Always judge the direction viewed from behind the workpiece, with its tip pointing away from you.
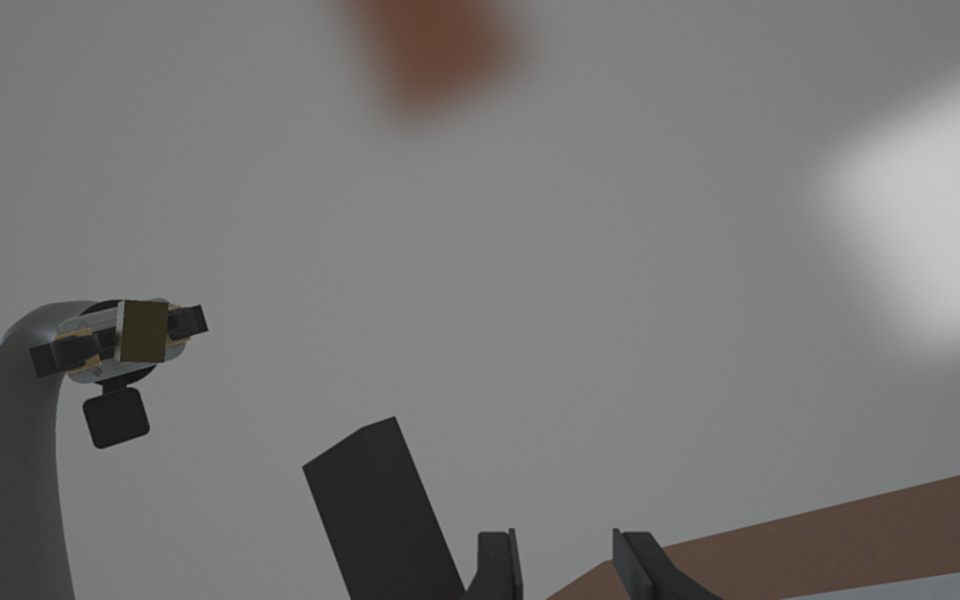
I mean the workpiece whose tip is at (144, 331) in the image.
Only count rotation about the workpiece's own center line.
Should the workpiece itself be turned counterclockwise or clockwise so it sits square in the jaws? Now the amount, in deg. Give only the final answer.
Clockwise, 19°

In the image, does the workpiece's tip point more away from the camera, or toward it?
Toward

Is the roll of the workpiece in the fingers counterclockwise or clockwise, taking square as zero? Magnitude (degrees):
Counterclockwise, 19°
